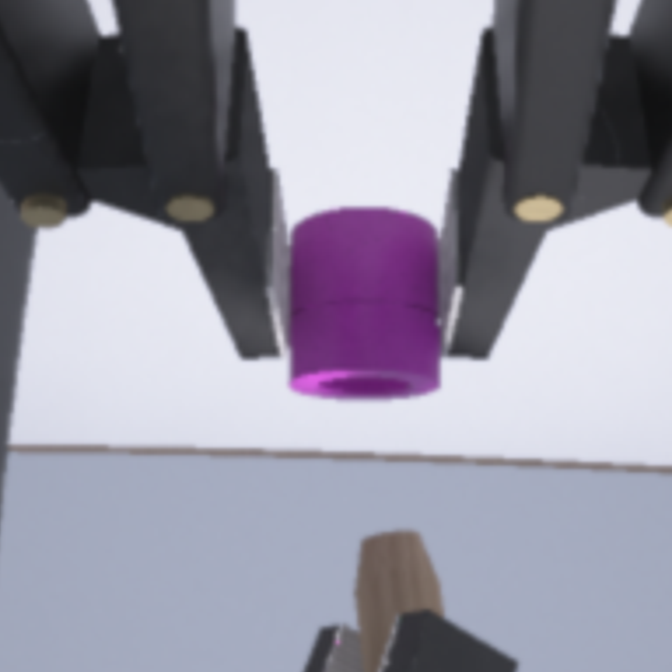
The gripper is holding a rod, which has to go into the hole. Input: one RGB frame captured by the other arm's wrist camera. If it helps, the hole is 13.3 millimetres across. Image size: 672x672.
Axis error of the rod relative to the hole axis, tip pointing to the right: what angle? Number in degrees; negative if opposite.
-7
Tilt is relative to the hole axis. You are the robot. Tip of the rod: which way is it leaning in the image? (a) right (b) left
b
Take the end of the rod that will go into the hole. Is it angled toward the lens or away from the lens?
Away from the lens
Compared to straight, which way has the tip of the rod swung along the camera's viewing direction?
Away from the camera
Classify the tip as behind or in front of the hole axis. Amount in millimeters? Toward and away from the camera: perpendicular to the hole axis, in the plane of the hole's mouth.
Unclear from this view: somewhere between 2.0 mm in front and 9.0 mm behind. I'd look again from closer, or from another side.
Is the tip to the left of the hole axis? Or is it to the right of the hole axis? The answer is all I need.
Right
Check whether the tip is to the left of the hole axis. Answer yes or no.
No
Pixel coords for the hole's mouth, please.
(364, 386)
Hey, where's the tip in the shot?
(390, 537)
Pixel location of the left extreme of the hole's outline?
(318, 387)
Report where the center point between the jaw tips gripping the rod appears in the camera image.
(415, 644)
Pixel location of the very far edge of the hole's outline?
(364, 395)
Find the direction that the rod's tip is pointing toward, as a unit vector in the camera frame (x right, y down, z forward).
[-0.12, -0.97, 0.19]
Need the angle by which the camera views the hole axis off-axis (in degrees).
79
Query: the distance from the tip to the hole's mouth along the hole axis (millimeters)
21.6
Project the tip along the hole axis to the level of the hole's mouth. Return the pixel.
(390, 395)
